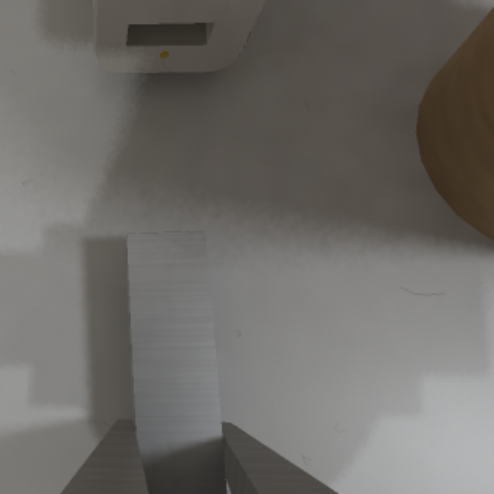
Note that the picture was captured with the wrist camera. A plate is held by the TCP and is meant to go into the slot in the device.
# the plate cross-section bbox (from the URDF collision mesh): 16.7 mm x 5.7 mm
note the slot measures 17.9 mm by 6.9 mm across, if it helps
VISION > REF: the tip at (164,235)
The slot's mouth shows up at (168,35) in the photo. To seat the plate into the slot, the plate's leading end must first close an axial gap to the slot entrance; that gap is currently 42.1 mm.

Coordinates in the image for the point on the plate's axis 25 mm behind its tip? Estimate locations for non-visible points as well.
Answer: (171,351)
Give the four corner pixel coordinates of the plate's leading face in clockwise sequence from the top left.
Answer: (126,233), (205,230), (199,237), (124,240)
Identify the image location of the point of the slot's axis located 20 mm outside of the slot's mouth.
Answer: (170,118)
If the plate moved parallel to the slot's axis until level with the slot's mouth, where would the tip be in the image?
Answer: (160,65)
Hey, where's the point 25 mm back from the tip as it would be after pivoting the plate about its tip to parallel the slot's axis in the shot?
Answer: (166,350)
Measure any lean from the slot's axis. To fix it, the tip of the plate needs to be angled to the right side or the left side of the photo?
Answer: It needs to be angled to the right side.
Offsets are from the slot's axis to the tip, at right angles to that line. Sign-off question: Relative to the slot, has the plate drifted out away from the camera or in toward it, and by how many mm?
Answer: Out away from the camera, 10.2 mm
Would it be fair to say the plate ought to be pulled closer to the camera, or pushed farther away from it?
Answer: pulled
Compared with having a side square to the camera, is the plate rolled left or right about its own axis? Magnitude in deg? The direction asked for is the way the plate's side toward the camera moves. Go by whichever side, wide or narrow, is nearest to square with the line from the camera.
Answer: 10° right
